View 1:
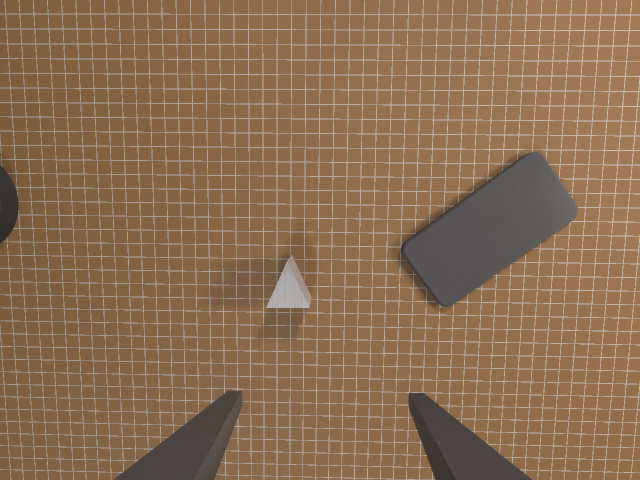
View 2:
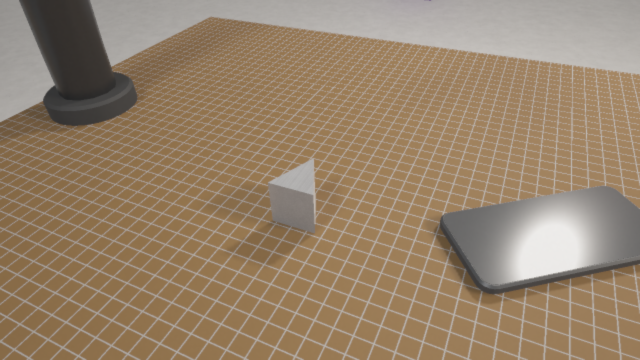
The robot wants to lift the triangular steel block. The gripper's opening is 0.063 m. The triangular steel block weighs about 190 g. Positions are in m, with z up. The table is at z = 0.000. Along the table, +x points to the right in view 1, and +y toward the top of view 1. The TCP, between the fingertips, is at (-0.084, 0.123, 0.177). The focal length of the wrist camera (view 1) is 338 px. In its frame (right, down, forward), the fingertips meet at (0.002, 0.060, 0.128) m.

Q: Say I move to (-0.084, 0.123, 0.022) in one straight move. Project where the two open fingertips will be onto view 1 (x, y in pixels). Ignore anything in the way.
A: (287, 295) and (363, 296)

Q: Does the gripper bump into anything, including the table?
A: Yes.

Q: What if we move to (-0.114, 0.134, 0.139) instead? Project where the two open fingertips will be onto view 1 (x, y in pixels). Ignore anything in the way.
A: (200, 332) and (328, 333)

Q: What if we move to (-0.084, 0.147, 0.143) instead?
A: (259, 309) and (392, 310)
